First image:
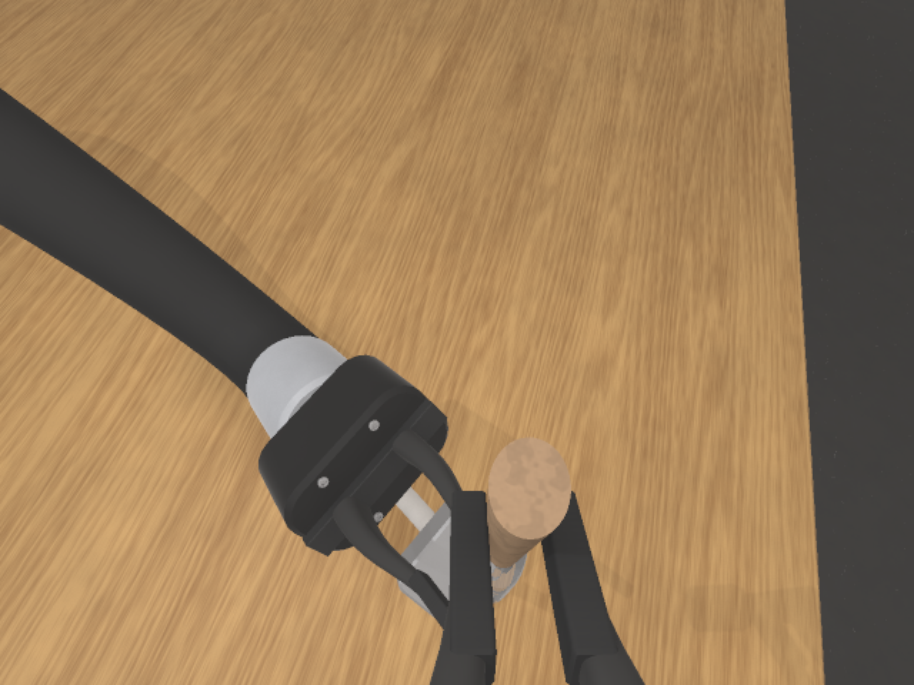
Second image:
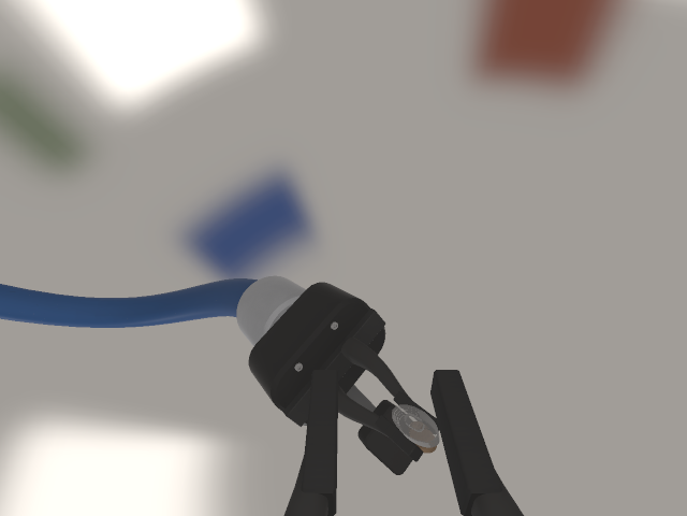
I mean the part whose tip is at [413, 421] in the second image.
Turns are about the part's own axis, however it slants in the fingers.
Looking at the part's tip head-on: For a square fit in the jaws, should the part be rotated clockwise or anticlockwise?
clockwise

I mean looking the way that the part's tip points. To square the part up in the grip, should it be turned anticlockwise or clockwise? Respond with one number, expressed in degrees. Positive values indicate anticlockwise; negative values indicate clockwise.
11

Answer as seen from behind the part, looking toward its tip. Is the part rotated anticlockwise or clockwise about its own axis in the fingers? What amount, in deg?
11° clockwise
